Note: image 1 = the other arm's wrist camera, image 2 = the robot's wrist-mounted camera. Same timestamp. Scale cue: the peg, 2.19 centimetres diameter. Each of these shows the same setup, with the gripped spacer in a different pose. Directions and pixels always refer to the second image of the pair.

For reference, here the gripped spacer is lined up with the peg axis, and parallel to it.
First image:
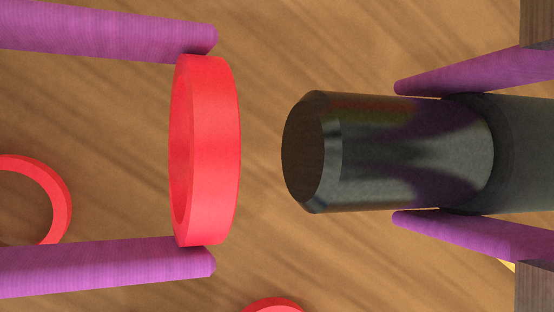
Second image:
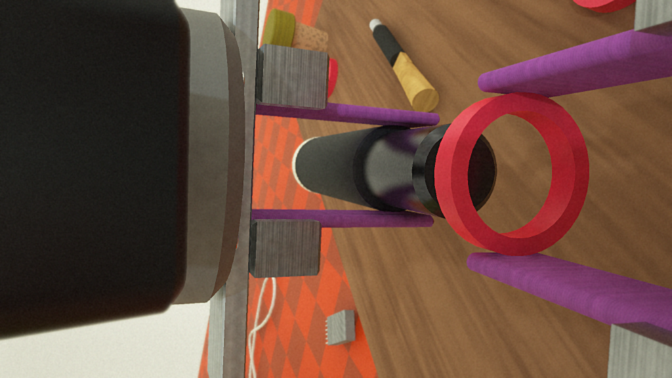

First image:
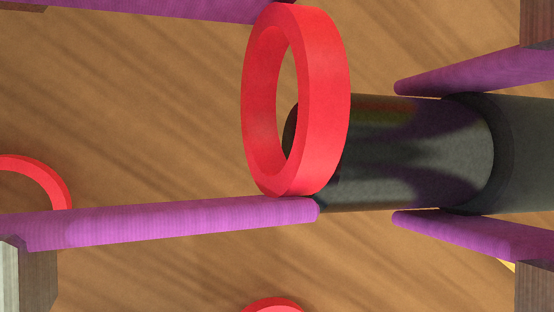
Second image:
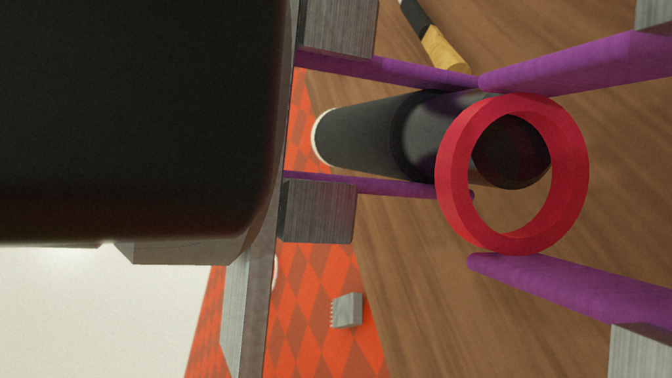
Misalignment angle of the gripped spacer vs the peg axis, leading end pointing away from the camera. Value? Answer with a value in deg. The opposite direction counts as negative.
0.1
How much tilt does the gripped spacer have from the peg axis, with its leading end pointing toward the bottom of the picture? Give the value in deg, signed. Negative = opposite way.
2.3
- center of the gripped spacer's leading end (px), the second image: (502, 173)
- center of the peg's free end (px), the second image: (522, 136)
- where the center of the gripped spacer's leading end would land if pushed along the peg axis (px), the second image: (495, 173)

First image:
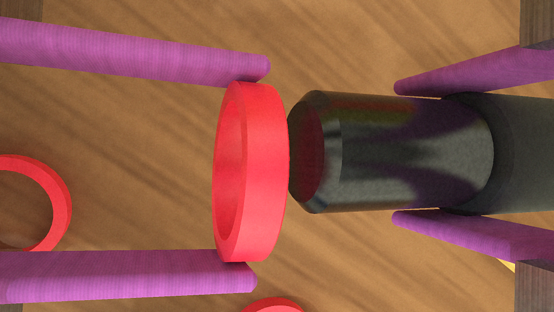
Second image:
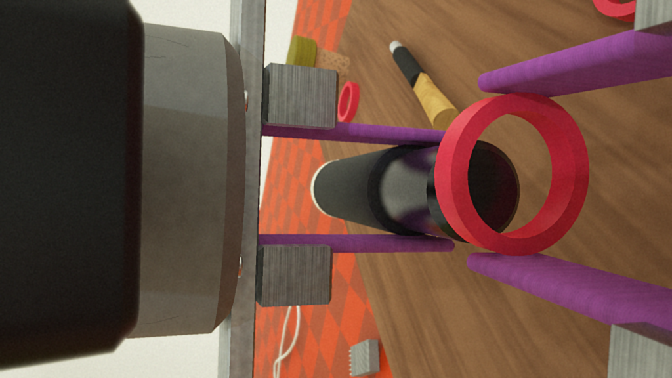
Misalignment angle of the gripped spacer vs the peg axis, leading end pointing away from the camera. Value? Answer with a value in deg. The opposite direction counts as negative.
-3.5
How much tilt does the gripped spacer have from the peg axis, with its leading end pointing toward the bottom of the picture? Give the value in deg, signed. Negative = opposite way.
-3.2
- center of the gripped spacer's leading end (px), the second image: (502, 173)
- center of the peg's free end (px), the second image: (479, 191)
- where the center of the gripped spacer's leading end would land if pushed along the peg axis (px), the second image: (482, 174)

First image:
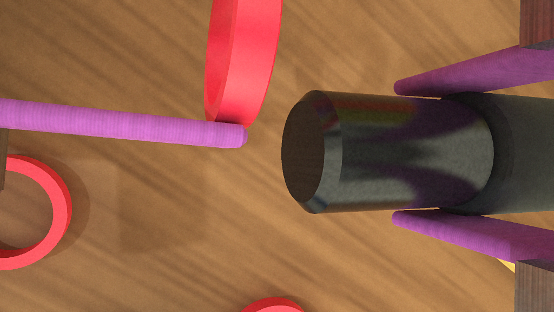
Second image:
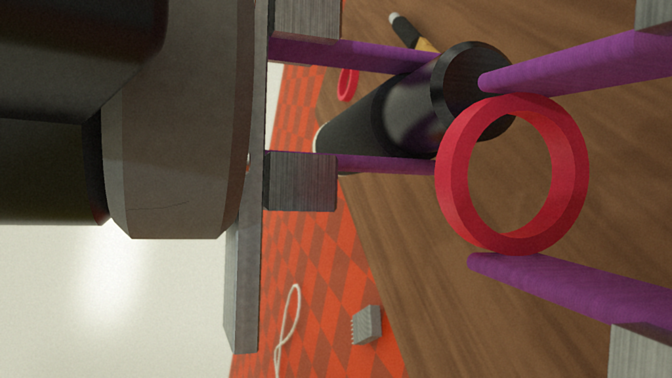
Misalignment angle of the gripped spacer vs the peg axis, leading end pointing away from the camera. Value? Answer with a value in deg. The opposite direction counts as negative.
-2.1
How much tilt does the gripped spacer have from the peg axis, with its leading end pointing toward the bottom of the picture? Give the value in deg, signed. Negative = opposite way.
-5.1
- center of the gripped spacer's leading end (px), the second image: (502, 173)
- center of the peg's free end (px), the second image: (481, 89)
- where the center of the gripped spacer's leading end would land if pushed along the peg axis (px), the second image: (478, 176)

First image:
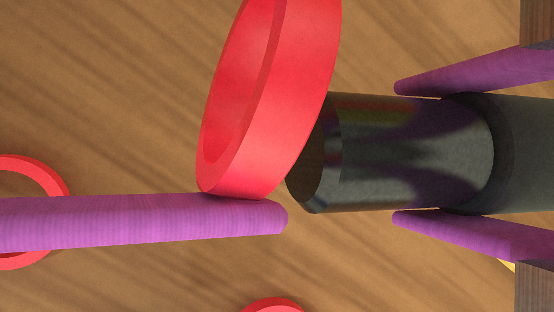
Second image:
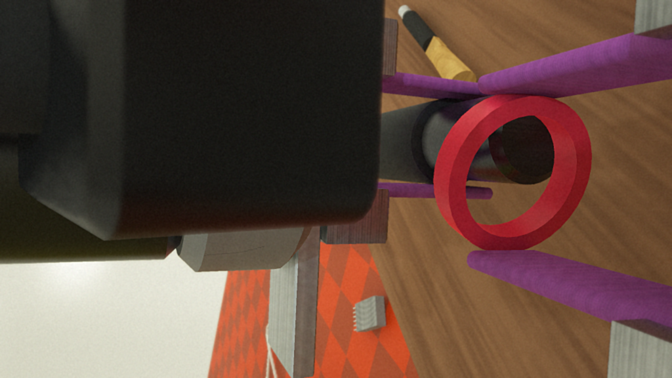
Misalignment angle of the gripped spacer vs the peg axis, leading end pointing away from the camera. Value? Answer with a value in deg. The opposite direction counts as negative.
1.0
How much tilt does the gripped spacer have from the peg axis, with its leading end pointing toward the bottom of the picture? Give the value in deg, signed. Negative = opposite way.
-14.9
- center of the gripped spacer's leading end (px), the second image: (503, 169)
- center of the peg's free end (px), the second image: (535, 136)
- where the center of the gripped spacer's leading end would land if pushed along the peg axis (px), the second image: (471, 168)

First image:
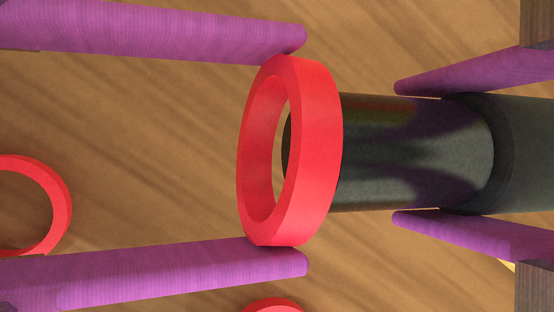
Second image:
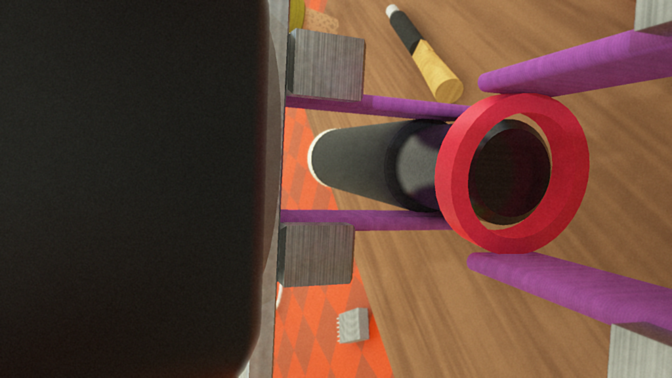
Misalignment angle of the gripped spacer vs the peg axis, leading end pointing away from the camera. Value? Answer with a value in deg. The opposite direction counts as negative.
-0.9
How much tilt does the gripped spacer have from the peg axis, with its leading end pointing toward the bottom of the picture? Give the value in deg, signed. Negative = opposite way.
-5.4
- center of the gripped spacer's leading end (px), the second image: (502, 171)
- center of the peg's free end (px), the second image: (513, 173)
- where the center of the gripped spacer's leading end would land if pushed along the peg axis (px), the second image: (493, 171)
